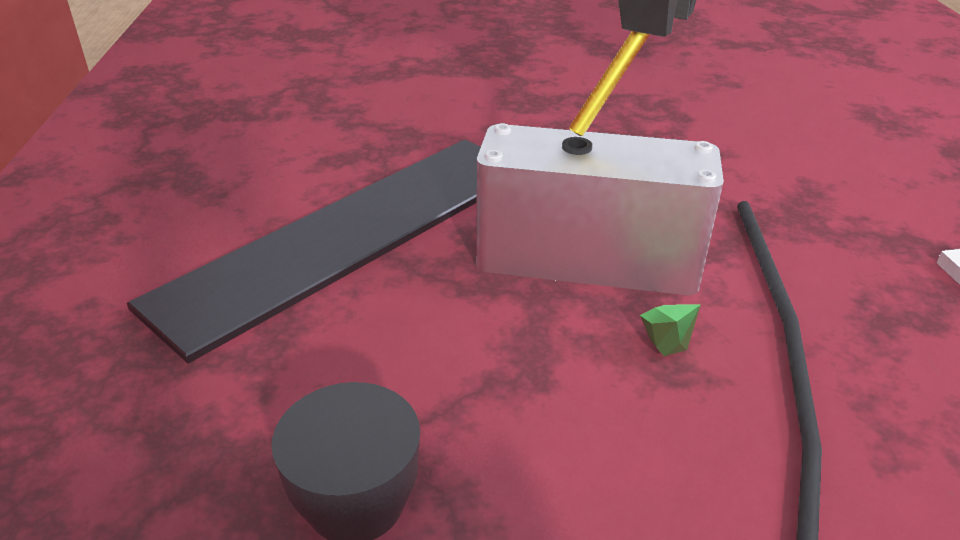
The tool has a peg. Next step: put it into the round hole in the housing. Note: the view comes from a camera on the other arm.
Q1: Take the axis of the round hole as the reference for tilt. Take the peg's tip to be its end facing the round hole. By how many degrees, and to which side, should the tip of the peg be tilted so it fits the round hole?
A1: 28° to the right
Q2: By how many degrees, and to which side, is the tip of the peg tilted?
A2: 28° to the left
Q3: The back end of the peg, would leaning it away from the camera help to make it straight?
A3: No
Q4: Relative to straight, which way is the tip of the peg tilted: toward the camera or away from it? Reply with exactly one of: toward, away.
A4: toward
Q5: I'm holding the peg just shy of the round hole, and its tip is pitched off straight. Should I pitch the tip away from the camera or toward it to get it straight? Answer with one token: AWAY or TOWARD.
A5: AWAY
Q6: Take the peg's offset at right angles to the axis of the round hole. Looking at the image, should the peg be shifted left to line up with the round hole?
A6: No
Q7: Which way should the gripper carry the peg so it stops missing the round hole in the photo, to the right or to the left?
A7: It should carry it to the right.
